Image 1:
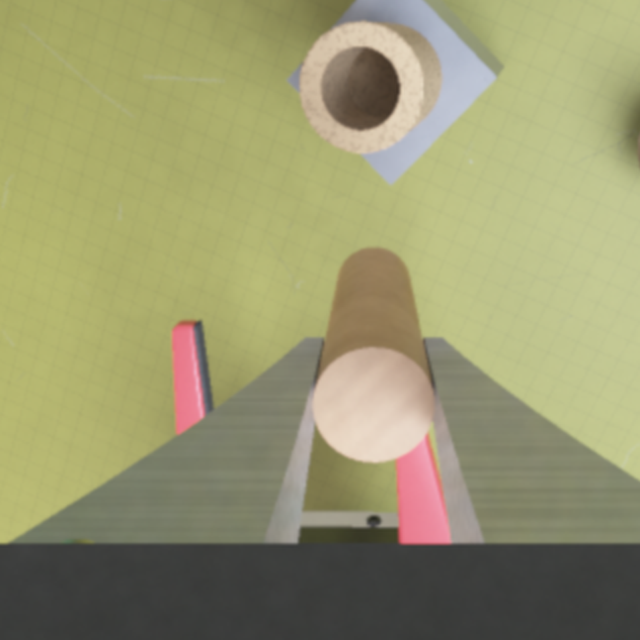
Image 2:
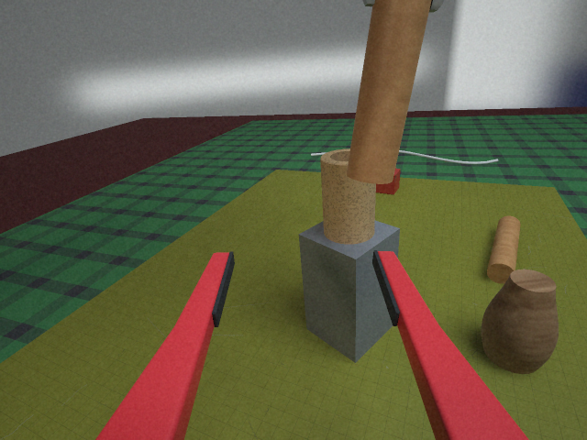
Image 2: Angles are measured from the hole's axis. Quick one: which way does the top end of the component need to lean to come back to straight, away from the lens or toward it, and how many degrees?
Toward the lens, 5°
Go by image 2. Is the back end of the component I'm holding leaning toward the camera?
No.
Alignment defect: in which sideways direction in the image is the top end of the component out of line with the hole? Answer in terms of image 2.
Right
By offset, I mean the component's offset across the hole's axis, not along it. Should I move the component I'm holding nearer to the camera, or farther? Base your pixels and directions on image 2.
I should move it farther.
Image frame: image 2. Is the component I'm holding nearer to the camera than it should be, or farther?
It's nearer than it should be.
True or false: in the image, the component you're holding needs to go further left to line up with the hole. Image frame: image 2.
True
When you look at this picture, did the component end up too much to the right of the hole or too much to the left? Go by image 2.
right
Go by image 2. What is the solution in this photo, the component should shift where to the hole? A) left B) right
A
